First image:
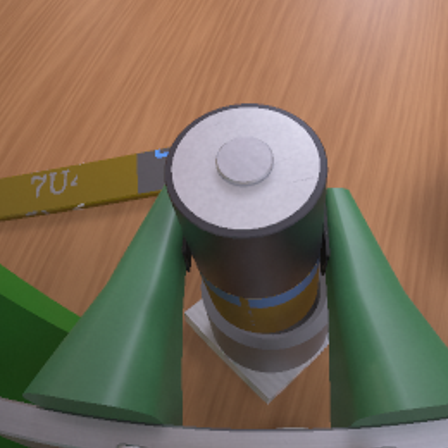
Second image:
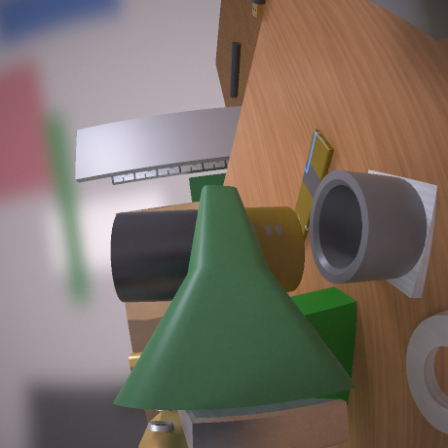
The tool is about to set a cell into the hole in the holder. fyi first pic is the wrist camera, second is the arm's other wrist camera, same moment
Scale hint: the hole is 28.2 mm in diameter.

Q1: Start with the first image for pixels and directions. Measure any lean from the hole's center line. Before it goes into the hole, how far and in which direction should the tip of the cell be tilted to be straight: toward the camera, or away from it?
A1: 2.1° toward the camera
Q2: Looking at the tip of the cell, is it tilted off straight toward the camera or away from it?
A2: Away
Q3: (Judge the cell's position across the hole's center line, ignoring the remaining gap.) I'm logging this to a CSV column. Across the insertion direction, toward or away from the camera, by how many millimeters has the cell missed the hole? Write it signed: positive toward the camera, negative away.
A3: 7
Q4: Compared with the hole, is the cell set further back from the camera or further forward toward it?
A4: Further forward
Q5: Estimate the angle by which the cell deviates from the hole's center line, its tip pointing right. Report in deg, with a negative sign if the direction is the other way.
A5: 2.9
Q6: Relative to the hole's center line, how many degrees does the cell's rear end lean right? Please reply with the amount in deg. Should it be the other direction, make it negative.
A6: -2.9
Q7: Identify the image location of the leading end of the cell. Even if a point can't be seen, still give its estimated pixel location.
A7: [263, 282]
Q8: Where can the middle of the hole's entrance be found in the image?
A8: [269, 285]
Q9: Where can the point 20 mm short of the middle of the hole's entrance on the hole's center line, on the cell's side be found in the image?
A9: [270, 252]
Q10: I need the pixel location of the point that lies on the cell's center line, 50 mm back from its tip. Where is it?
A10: [245, 163]
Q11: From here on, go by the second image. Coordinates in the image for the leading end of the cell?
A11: [288, 249]
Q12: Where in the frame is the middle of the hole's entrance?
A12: [334, 226]
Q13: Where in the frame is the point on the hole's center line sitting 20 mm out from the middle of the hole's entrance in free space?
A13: [279, 226]
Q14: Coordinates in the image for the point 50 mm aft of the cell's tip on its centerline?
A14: [120, 257]
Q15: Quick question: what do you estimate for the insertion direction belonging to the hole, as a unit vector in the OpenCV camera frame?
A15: [0.99, 0.02, 0.13]
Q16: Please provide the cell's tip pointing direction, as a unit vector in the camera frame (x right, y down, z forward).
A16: [0.99, -0.04, 0.11]
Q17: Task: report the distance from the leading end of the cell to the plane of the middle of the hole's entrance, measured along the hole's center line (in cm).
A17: 1.8 cm
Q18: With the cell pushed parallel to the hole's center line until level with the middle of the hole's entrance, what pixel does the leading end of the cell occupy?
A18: [336, 248]
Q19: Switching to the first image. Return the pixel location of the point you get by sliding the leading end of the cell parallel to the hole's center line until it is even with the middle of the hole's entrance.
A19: [263, 308]
